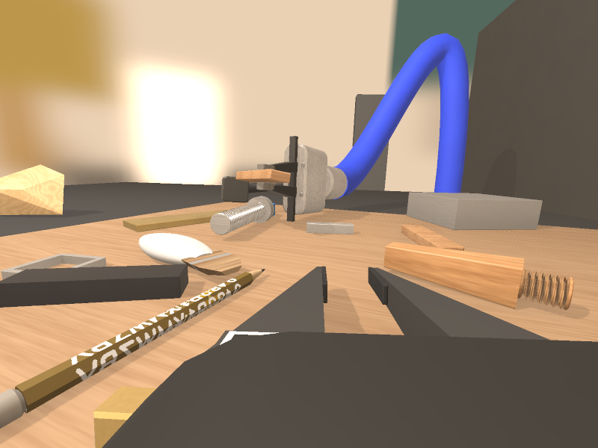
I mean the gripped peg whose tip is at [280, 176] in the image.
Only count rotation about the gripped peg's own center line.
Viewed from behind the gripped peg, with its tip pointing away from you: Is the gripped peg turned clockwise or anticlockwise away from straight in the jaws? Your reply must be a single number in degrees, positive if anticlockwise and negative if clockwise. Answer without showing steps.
+7
